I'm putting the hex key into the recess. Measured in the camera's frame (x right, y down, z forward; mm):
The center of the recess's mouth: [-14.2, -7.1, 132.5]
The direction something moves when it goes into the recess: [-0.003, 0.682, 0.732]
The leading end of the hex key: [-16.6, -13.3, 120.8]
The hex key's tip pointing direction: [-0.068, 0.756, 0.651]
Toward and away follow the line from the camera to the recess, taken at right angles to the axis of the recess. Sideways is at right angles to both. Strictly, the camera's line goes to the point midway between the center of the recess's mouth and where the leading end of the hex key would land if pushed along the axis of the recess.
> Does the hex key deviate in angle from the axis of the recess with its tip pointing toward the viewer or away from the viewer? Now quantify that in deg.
6° toward
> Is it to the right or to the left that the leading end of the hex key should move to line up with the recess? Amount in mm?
2.9 mm right
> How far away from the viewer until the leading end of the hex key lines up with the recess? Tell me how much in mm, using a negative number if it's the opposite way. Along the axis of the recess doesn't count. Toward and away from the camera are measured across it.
3.0
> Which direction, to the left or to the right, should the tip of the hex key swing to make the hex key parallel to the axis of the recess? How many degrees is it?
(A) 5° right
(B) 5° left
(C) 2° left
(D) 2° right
A
